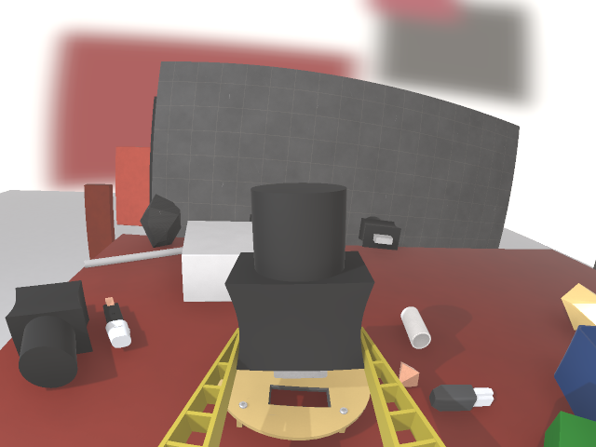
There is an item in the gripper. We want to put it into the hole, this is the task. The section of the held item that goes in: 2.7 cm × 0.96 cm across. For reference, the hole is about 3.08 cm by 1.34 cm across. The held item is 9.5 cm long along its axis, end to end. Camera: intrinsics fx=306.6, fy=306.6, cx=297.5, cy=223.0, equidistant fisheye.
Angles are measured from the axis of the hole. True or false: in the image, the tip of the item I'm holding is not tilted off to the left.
True
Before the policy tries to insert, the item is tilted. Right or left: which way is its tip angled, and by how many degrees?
Right, 6 degrees
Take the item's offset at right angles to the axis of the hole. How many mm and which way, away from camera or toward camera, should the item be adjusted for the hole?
4 mm toward the camera.
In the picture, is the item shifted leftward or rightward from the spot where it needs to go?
It's shifted leftward.
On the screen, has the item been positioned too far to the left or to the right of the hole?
It has been positioned too far to the left.
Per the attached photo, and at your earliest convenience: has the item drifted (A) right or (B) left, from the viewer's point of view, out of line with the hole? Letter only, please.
B
